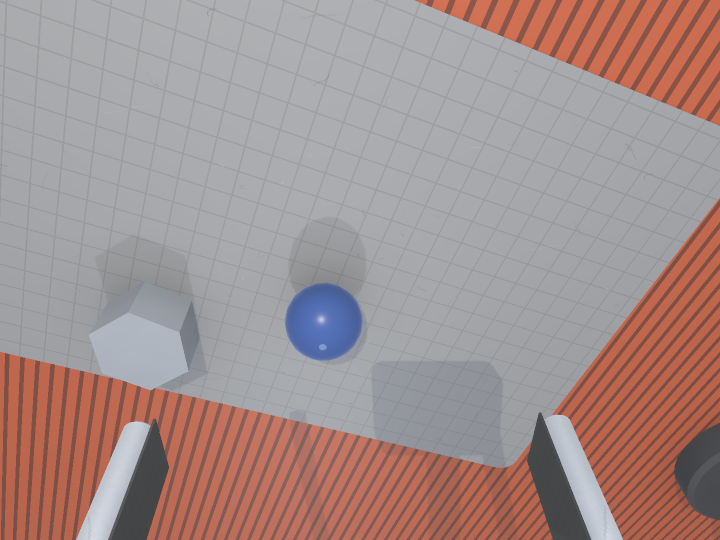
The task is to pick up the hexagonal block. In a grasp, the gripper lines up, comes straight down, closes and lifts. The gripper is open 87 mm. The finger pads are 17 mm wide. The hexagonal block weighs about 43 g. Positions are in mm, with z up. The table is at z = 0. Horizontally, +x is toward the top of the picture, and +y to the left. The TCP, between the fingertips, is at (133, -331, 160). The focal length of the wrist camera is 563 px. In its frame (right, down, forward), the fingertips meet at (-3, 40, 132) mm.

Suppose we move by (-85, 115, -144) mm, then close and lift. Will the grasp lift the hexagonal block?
Yes.

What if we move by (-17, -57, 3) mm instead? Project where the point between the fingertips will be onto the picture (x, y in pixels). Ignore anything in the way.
(578, 491)
